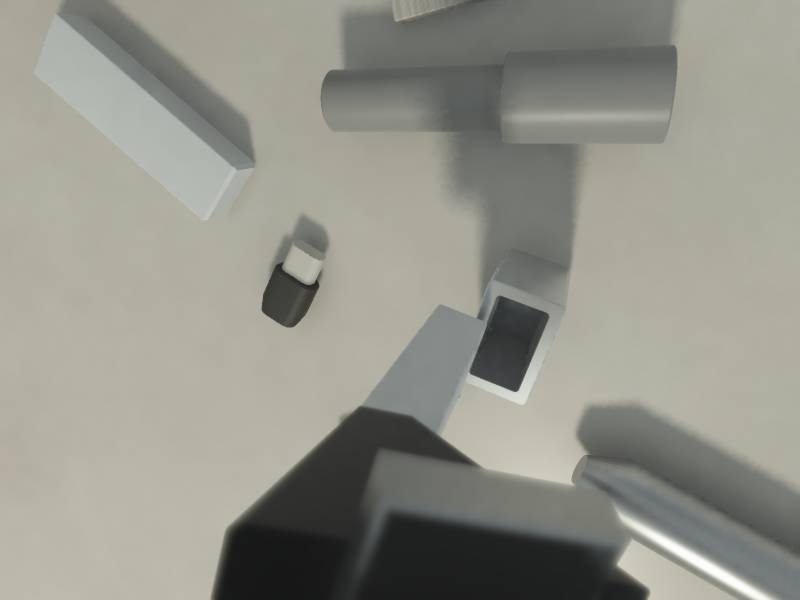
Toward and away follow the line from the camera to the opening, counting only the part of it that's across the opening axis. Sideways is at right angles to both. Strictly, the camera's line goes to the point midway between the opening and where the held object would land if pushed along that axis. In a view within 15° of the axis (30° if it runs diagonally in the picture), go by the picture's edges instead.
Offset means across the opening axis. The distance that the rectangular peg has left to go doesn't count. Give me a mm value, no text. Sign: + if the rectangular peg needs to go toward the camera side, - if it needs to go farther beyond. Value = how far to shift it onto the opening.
8
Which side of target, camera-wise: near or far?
Far.
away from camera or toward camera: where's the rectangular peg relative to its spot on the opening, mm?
away from camera, 8 mm
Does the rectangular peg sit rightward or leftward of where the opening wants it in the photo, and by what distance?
Leftward, 14 mm
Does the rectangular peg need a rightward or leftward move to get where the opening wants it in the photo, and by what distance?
Rightward, 14 mm
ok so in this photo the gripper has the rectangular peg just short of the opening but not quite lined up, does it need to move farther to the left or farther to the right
farther to the right
